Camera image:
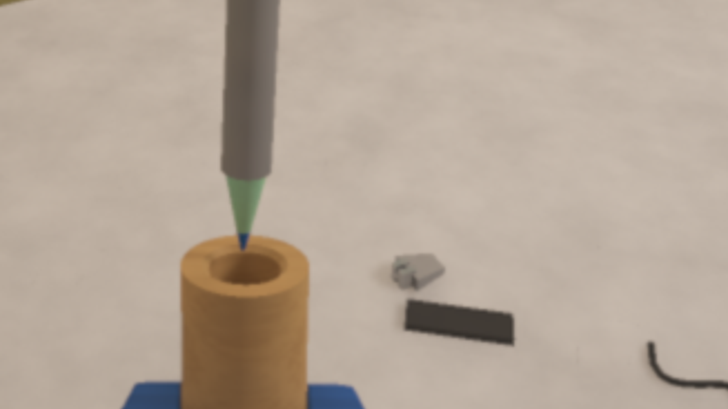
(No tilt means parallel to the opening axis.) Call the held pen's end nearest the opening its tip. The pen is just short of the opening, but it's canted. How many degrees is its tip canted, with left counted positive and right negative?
+2°
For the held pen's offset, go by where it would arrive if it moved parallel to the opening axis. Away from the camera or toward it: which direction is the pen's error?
Away from the camera.
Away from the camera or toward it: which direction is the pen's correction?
Toward the camera.
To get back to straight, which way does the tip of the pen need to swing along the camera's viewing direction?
Toward the camera
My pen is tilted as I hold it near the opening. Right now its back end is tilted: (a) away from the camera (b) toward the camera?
b
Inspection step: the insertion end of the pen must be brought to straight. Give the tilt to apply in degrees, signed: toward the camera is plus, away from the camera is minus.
2°
